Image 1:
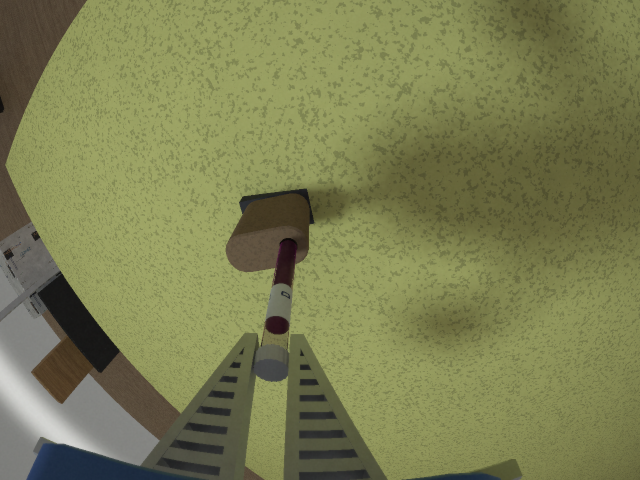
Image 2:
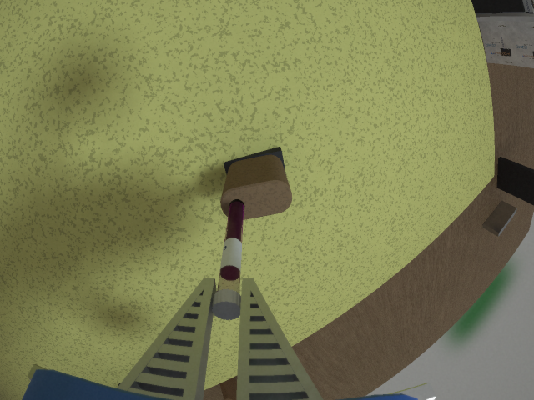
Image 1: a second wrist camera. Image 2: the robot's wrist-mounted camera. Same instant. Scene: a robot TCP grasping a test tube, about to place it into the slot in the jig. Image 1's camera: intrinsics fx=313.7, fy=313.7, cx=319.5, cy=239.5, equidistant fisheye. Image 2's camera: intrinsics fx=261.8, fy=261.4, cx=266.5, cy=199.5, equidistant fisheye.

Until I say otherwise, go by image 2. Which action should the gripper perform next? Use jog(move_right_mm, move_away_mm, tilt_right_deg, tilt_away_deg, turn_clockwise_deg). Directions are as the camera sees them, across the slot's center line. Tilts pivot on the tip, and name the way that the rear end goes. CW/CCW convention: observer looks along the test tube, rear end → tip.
jog(-0.1, 0.0, 0, 0, 0)
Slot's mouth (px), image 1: (288, 246)
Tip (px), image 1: (288, 247)
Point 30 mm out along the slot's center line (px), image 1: (284, 277)
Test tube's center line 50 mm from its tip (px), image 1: (279, 306)
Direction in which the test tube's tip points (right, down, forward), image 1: [-0.02, -0.44, 0.90]
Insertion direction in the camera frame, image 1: [-0.02, -0.44, 0.90]
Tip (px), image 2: (237, 206)
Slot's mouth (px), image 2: (237, 206)
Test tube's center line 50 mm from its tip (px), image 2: (231, 257)
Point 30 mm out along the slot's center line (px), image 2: (234, 232)
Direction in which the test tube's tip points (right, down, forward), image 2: [-0.05, -0.44, 0.90]
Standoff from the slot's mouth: 1.1 mm
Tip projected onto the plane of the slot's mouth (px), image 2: (237, 206)
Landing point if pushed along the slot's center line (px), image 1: (288, 246)
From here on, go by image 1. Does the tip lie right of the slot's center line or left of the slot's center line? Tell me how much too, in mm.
Left, 0.1 mm
